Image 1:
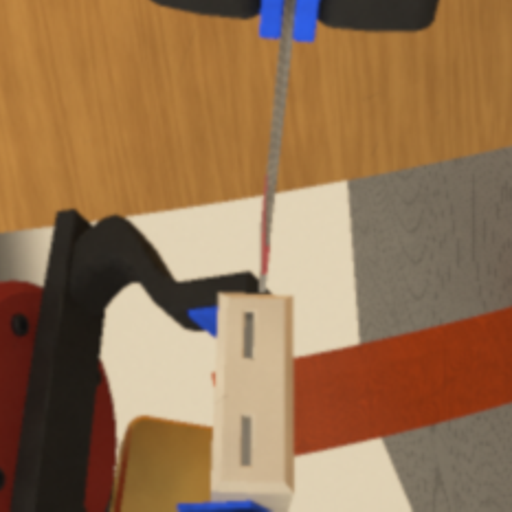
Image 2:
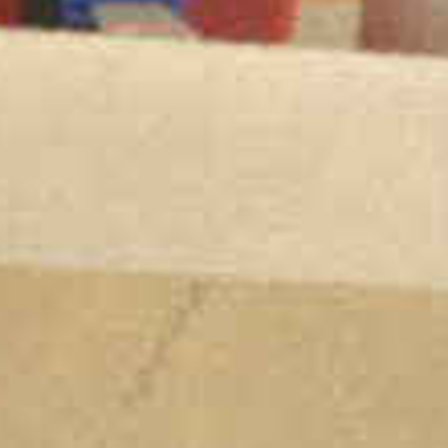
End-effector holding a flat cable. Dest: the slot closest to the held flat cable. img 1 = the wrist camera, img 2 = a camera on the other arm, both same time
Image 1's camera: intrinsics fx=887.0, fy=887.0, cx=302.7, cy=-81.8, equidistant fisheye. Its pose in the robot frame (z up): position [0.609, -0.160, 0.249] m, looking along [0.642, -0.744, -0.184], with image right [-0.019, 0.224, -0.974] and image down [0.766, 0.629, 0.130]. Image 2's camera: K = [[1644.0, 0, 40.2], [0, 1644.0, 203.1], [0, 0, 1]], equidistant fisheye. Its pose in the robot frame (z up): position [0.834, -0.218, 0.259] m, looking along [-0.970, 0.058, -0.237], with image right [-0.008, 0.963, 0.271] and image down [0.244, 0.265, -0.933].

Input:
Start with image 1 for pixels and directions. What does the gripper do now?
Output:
It's lined up and straight, so slide it straight in.

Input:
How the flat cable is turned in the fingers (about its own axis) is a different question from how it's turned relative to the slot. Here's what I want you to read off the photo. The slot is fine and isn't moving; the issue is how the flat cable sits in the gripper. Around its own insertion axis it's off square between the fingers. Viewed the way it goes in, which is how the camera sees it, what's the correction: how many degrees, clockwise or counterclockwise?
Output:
4 degrees clockwise

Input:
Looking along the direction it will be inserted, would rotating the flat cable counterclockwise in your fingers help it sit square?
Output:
No
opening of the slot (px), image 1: [246, 440]
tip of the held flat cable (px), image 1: [262, 257]
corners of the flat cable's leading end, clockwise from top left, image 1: [260, 223], [266, 224], [265, 292], [259, 292]
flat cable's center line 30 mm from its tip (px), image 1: [281, 76]
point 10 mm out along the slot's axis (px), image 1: [248, 423]
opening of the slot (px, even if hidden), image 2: [252, 169]
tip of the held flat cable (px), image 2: [153, 37]
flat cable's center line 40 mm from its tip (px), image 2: [129, 8]
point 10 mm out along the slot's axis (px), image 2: [227, 137]
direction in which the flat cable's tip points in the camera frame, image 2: [0.00, 0.18, -0.98]
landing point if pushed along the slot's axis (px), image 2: [255, 168]
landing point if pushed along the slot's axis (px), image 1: [246, 441]
